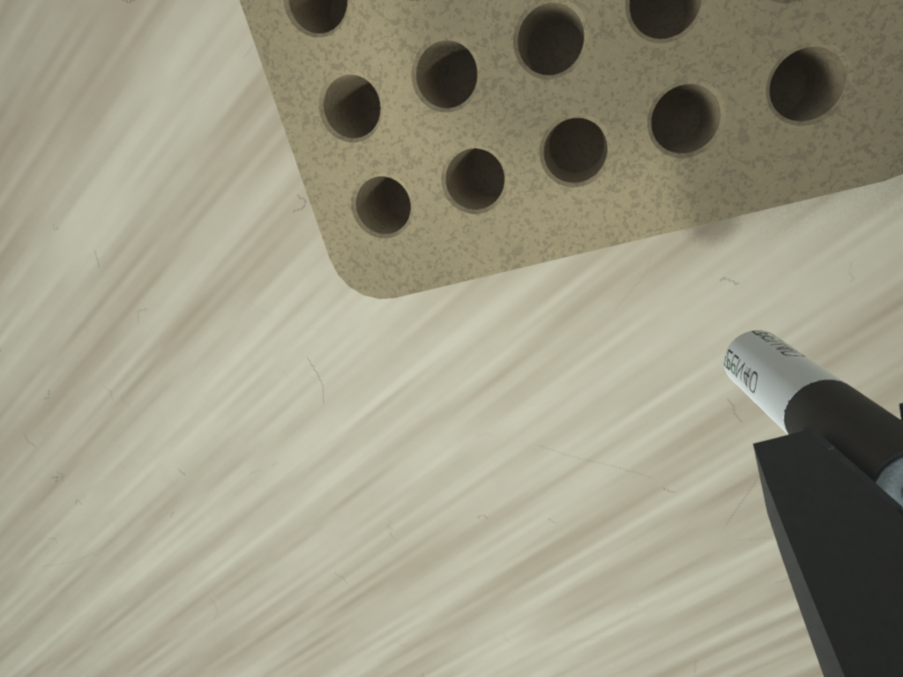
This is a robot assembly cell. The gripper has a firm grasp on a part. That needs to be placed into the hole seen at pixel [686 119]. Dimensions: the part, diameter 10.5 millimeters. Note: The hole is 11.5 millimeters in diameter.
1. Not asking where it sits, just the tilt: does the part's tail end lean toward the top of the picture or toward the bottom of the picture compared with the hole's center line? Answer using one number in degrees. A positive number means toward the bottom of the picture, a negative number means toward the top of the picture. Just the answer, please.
-3

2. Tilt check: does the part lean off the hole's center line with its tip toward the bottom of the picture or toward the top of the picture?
Down

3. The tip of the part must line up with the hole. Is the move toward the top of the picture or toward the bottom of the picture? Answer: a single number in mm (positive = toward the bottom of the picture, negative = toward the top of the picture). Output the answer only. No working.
-39.4

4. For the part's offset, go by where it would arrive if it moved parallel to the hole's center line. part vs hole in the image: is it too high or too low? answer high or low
low

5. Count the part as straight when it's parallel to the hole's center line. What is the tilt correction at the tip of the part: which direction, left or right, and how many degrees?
Right, 8°
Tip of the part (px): (753, 357)
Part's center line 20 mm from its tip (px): (809, 403)
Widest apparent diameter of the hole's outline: 74 px
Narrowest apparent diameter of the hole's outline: 65 px
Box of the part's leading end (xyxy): [723, 330, 783, 384]
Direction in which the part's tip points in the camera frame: [0.06, -0.30, 0.95]
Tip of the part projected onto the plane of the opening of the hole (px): (740, 338)
